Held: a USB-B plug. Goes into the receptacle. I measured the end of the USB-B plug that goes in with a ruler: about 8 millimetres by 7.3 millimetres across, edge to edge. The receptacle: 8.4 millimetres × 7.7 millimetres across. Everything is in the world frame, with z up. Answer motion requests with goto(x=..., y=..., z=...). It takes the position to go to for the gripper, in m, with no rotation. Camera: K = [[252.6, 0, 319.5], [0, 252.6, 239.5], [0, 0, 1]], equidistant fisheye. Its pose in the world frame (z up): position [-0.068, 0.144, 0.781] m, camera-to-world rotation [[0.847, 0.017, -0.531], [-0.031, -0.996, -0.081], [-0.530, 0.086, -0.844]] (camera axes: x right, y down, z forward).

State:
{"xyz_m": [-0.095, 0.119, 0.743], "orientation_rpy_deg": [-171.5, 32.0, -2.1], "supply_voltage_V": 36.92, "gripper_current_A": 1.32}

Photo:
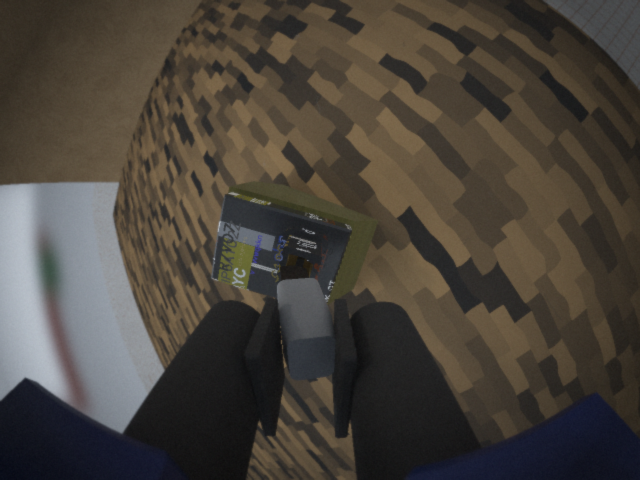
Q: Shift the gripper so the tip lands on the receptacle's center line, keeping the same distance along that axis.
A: goto(x=-0.094, y=0.120, z=0.743)
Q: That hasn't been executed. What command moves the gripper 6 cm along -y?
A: goto(x=-0.095, y=0.059, z=0.743)
